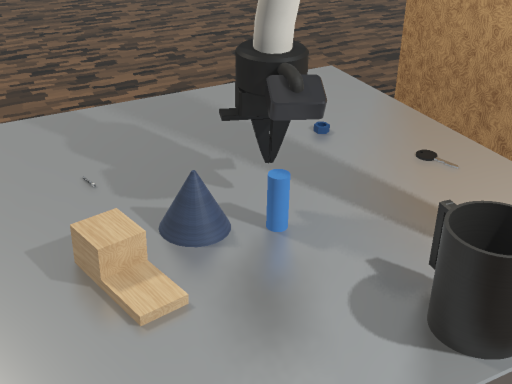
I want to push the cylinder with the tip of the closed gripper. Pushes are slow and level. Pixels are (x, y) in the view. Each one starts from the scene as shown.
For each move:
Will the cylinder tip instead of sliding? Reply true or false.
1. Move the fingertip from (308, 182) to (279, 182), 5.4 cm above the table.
true
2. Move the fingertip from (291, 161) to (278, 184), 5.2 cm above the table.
true
